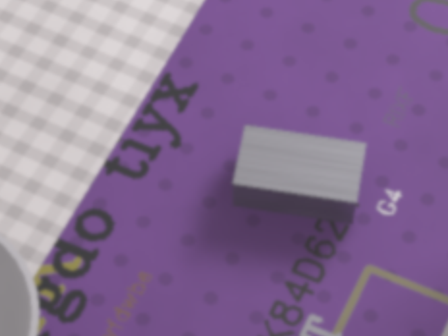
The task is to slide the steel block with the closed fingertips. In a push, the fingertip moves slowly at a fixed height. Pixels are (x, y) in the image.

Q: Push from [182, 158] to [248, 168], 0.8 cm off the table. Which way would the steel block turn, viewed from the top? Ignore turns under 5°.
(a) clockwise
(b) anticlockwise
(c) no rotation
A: c
